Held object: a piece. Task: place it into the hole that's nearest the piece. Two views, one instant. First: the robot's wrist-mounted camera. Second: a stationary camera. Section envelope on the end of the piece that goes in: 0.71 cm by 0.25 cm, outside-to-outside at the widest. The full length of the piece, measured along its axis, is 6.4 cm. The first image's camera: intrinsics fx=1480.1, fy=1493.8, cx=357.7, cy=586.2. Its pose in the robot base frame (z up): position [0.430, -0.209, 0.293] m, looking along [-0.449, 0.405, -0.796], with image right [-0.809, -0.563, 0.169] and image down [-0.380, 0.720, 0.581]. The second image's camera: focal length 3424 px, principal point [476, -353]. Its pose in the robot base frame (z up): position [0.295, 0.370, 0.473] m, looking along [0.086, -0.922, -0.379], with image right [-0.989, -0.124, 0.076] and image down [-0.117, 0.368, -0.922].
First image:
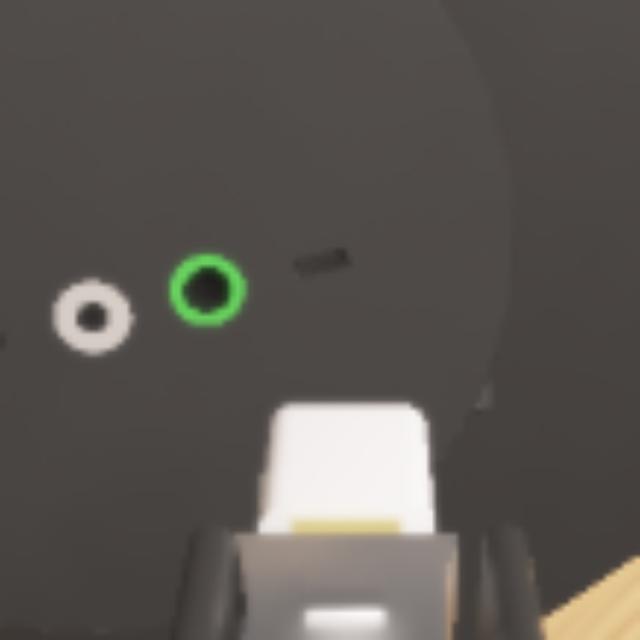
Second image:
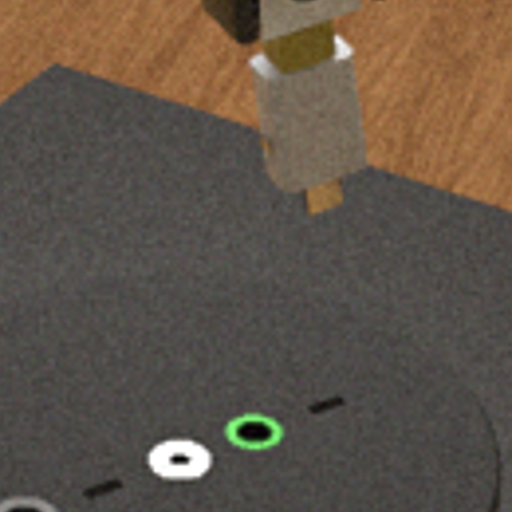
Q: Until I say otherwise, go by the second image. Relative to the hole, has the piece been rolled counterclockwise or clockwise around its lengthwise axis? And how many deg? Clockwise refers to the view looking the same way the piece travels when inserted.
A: Unclear from this view: probably between 19.0° clockwise and 9.0° counterclockwise. A closer look or another angle would help.
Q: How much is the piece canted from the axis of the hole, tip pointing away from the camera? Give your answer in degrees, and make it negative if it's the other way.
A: 0.3
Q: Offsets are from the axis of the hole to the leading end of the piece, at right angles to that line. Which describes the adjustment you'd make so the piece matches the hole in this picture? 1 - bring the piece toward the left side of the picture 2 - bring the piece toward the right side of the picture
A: 2
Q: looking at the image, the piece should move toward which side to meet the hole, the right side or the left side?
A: the right side
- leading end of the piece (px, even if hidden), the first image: [348, 419]
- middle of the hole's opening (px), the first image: [321, 263]
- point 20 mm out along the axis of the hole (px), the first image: [344, 328]
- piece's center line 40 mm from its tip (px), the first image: [346, 609]
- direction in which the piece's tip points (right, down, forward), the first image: [0.00, -0.52, 0.85]
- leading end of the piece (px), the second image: [323, 206]
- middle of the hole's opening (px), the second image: [326, 405]
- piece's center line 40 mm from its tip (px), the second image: [293, 9]
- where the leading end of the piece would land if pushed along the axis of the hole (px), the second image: [309, 408]
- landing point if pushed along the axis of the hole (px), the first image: [297, 263]
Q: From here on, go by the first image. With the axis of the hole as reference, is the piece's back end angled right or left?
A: left
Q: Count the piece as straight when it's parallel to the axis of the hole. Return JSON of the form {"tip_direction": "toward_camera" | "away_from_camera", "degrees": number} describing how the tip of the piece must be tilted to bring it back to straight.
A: {"tip_direction": "toward_camera", "degrees": 7.4}
